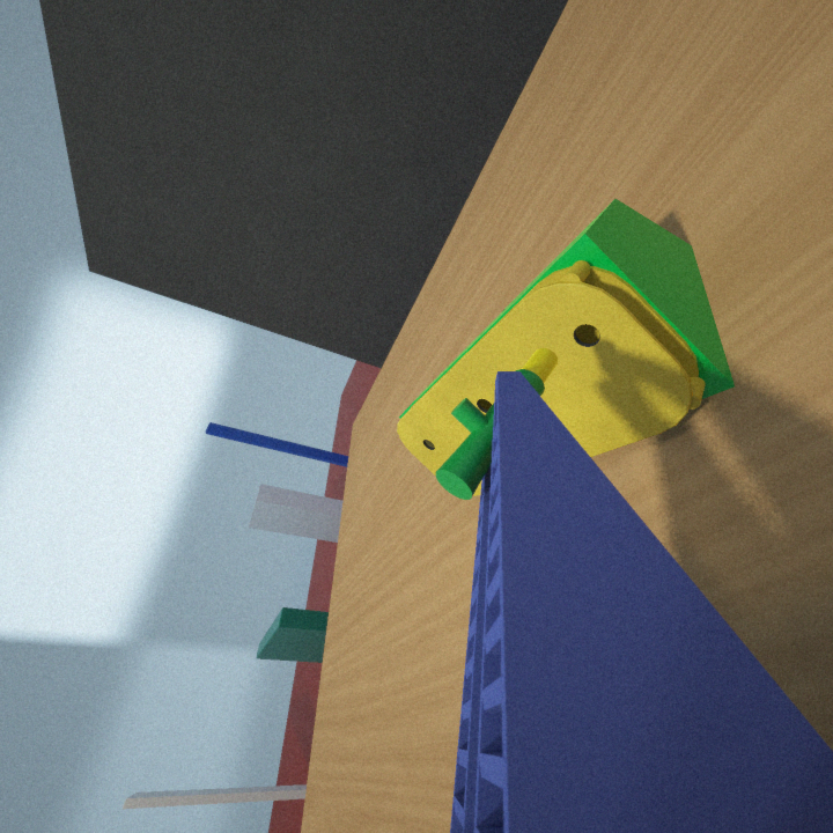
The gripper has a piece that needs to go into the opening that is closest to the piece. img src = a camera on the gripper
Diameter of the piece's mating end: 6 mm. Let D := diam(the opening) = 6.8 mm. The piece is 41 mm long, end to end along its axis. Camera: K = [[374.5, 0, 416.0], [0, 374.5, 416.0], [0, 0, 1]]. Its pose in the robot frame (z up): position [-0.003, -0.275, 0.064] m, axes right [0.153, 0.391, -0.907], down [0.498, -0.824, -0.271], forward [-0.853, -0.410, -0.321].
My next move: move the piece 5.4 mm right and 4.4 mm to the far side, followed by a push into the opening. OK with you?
Not yet. Tilt the piece's back end 4 degrees to the near side, pivoting on its tip. Then make that move, and push it straight in.
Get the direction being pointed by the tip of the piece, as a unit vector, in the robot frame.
[-0.65, 0.57, -0.51]
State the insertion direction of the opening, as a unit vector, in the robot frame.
[-0.69, 0.51, -0.51]
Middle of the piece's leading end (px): [546, 358]
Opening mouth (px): [586, 335]
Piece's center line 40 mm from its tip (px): [456, 481]
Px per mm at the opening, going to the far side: 3.3
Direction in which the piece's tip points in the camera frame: [0.59, -0.65, 0.48]
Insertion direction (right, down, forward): [0.56, -0.63, 0.54]
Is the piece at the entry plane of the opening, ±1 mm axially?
No
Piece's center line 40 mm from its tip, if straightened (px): [463, 478]
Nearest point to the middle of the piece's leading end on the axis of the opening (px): [558, 381]
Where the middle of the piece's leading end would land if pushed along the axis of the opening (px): [576, 313]
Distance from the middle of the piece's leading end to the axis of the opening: 7.0 mm
